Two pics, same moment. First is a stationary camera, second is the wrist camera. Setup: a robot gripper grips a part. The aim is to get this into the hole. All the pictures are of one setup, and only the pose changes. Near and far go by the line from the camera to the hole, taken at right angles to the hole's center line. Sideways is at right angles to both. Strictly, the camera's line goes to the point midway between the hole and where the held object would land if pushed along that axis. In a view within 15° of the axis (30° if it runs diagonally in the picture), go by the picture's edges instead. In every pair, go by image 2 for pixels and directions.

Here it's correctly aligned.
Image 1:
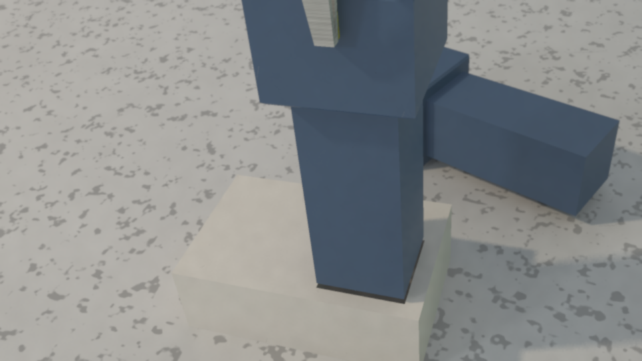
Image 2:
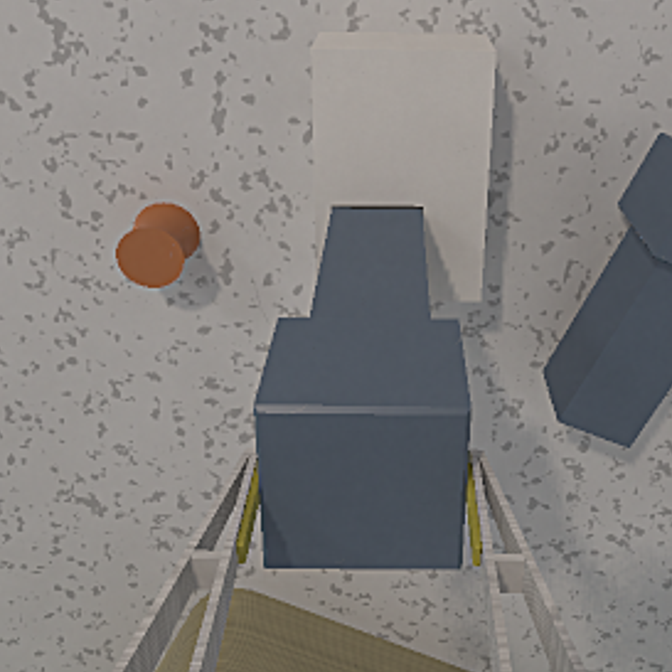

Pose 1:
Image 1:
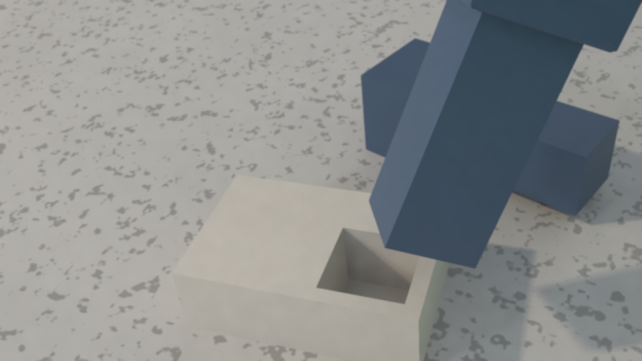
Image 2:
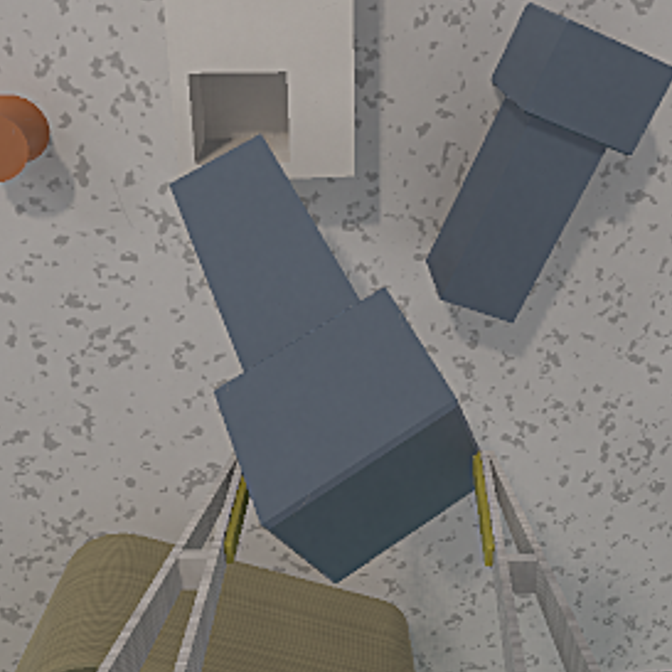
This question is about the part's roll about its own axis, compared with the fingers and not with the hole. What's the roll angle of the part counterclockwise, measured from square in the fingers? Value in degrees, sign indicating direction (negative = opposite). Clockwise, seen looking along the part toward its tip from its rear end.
17
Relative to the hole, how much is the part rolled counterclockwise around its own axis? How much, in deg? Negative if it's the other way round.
23
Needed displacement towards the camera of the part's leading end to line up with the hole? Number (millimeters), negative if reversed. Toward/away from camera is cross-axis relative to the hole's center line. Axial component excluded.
16.3
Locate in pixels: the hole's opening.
(240,119)

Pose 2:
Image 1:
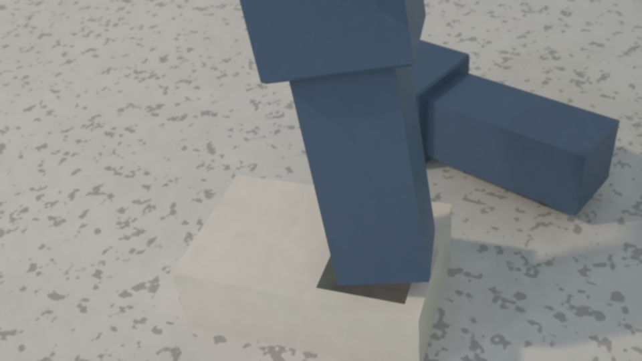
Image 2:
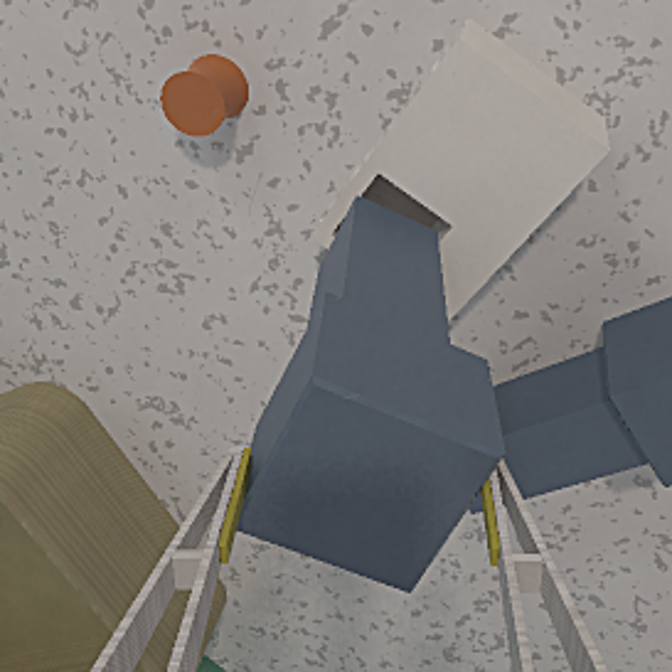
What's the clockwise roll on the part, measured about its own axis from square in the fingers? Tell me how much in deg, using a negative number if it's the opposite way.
25
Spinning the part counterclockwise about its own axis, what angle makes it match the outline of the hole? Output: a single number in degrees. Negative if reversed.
-8
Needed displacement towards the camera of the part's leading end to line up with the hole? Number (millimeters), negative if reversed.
5.7
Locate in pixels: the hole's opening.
(390,230)

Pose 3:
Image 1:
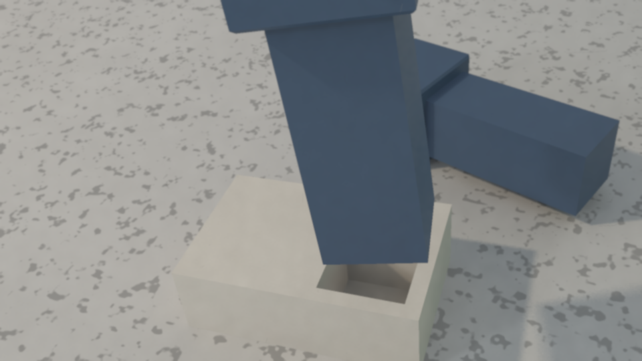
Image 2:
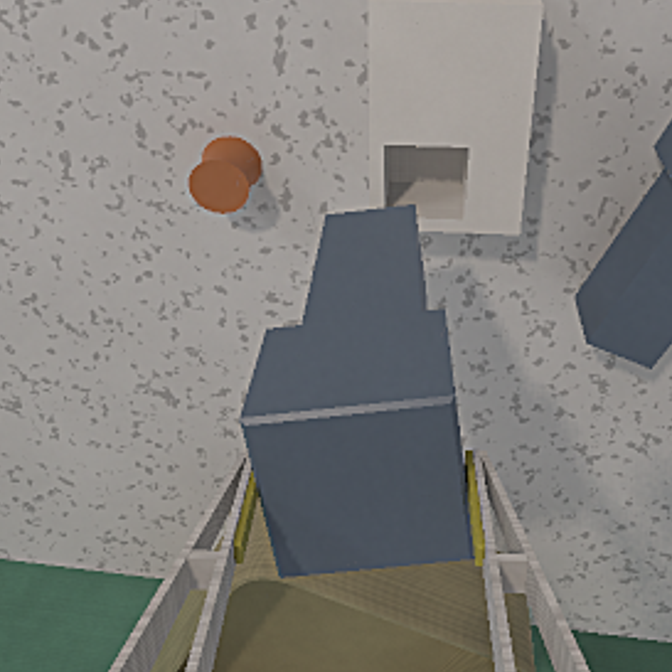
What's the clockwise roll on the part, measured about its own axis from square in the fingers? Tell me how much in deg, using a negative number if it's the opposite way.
-8
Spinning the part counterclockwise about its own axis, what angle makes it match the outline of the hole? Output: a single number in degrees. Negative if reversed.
-8
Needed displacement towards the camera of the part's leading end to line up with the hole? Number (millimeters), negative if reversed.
9.5
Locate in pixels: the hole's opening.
(425,183)

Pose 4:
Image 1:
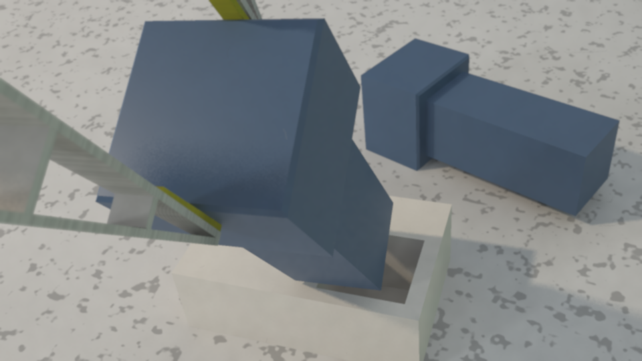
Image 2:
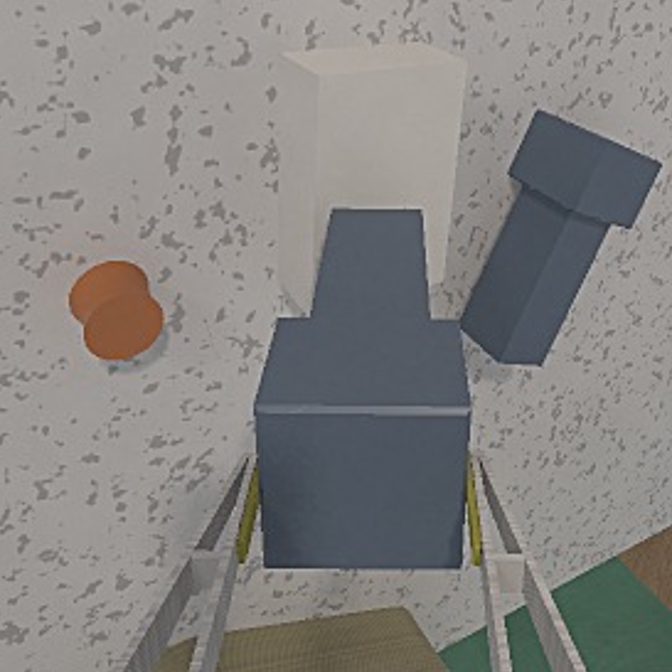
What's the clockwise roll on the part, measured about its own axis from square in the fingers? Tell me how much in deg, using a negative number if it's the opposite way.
0
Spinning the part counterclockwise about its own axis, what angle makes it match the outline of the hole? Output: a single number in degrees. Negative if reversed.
-3
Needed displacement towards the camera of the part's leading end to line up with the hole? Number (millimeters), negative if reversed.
-7.6
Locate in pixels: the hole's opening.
(365,254)
